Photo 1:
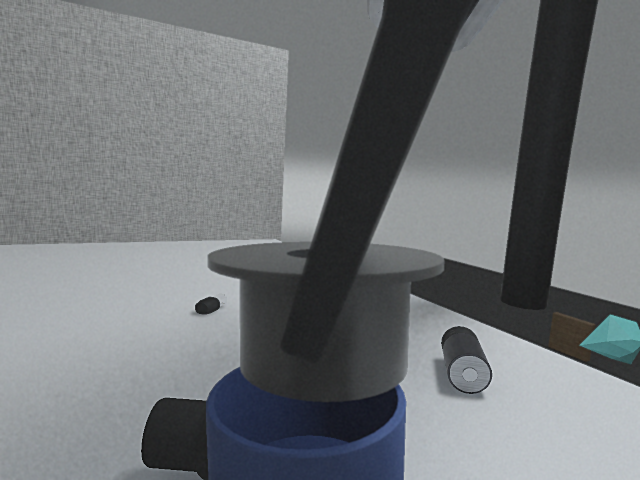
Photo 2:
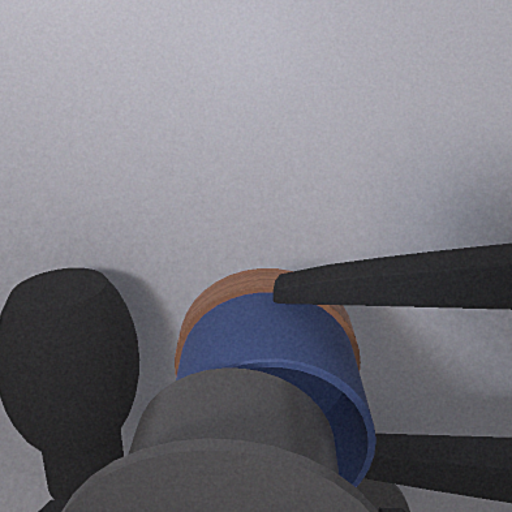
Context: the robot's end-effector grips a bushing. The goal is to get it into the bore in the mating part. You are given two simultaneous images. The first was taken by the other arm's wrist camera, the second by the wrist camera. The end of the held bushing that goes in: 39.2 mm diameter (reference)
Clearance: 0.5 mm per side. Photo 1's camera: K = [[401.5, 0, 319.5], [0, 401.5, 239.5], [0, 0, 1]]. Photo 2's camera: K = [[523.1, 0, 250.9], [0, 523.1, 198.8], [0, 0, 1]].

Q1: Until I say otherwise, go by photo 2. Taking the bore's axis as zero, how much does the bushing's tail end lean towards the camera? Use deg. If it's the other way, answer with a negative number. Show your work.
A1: If it were straight, the bushing would be seen about 46° from end-on
It's seen about 46° from end-on
Its tail end leans 46 - 46 = 0°
=> 0

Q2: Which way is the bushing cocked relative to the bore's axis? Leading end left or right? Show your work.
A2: Leading end at (234, 451)
10 mm back along its center line: (230, 495)
If it were straight, that would be at (232, 496)
The difference has a component of 1.9 px left
At about 5.62 px/mm, that's 1.9 / 5.62 = 0.3 mm
Its tail end leans asin(0.3 / 10) = 2° that way, so its leading end points right
=> Right

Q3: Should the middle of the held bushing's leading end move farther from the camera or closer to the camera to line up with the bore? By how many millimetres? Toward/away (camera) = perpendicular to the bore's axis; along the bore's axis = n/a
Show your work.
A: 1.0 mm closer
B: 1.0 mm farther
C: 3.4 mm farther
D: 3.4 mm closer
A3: Photo 2: leading end at (234, 451), bore at (269, 447)
Photo 1: leading end at (323, 360), bore at (306, 391)
Let g be the gap along the axis, d the offset away from photo 2's camera, and s the offset to the right in photo 2
s ≈ -7.0 mm
In photo 2 it looks 0.4 mm out along the axis: 0.72 g + 0.7 d + 0.03 s = 0.4
In photo 1 it looks 4.1 mm across the axis (right is positive): -0.99 d - 0.11 s = 4.1
Solving: g = 4.1 mm, d = -3.4 mm
=> C

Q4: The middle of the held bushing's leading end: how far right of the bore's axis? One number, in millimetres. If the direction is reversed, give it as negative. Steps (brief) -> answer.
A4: Leading end at (234, 451), bore at (269, 447)
Gap along the axis ≈ 4.1 mm
Pushed straight in, it lands at (235, 434)
Its miss has a component of 34.4 px left
Scale that way ≈ 4.9 px/mm
Offset = 34.4 / 4.9 = 7.0 mm
=> -7.0
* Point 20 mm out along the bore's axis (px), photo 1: (306, 304)
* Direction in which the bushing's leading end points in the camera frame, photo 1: [-0.01, 0.99, 0.10]
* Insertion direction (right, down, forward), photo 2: [0.01, -0.35, 0.94]
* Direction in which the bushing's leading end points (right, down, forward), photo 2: [0.04, -0.34, 0.94]
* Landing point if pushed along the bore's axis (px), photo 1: (323, 376)

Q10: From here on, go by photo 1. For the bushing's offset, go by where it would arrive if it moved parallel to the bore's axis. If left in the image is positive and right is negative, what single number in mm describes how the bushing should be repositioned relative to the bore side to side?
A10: +3.9 mm

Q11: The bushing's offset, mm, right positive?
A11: 3.9 mm

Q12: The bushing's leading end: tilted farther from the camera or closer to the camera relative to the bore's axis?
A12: Closer

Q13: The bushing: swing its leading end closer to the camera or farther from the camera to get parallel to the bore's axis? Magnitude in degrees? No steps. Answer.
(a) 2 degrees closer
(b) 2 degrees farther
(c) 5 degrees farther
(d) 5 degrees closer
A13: b
